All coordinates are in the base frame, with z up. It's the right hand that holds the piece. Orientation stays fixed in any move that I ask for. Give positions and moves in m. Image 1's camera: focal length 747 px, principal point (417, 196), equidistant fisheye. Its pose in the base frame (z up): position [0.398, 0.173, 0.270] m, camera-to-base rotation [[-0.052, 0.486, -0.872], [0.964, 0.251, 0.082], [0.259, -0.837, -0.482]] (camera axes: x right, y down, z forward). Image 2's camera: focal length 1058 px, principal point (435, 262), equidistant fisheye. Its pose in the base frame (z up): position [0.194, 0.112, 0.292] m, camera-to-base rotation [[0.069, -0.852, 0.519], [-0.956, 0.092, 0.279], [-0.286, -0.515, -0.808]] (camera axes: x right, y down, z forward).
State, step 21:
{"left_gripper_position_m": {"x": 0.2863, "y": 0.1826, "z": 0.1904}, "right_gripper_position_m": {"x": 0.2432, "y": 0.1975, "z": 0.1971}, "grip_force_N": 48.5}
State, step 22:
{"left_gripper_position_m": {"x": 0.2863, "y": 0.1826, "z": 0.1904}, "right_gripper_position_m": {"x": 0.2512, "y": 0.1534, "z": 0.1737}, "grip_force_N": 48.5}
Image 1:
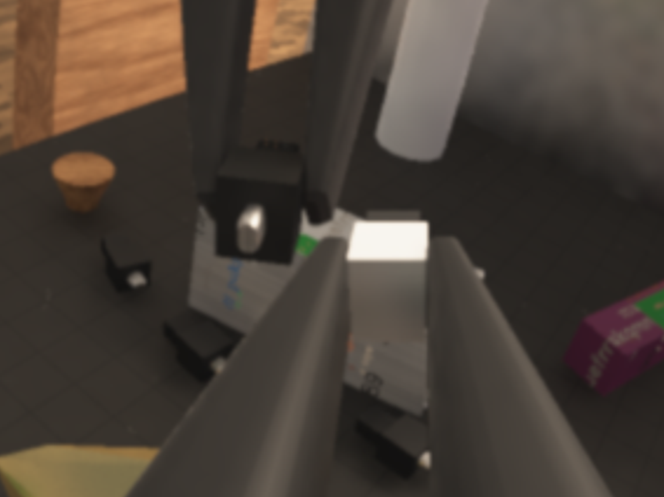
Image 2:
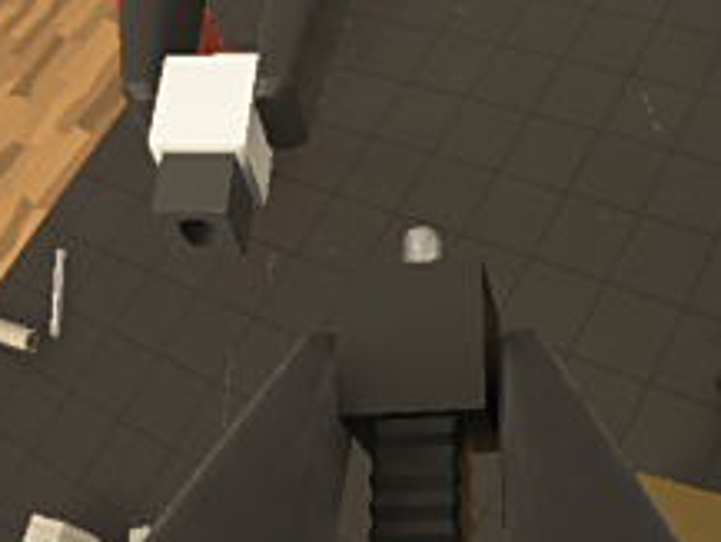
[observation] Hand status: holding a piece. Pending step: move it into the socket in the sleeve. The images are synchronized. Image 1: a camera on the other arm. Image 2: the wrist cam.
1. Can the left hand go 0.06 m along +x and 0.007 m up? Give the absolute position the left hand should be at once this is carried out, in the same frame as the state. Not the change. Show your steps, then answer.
Now at {"x": 0.2863, "y": 0.1826, "z": 0.1904}
Move by {"x": 0.0600, "y": 0.0000, "z": 0.0070}
x: 0.2863 + 0.0600 = 0.3463
y: 0.1826 + 0.0000 = 0.1826
z: 0.1904 + 0.0070 = 0.1974
So: {"x": 0.3463, "y": 0.1826, "z": 0.1974}
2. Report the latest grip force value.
48.5 N
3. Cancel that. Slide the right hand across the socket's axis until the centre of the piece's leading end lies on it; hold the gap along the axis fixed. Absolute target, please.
{"x": 0.2503, "y": 0.1832, "z": 0.1815}
